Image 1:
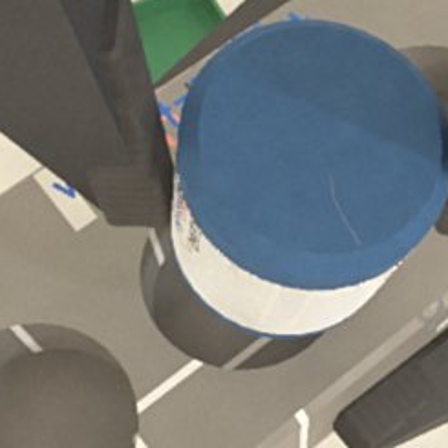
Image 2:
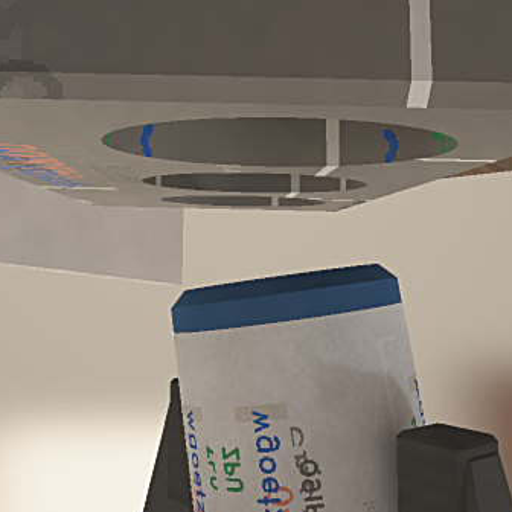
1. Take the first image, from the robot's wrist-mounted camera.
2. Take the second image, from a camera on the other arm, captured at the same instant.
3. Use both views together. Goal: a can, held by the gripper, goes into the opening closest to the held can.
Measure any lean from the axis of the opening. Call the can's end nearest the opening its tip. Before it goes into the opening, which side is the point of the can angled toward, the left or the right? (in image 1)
It's angled toward the left.

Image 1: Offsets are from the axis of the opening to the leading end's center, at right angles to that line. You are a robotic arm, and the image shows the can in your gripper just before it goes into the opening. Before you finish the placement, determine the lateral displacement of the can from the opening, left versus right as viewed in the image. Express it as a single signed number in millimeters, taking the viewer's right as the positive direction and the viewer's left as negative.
+5.4 mm

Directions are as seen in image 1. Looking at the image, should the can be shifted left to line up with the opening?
Yes

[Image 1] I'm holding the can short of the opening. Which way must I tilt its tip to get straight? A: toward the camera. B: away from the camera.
A

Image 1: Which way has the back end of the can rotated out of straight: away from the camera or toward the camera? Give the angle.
Toward the camera, 6°
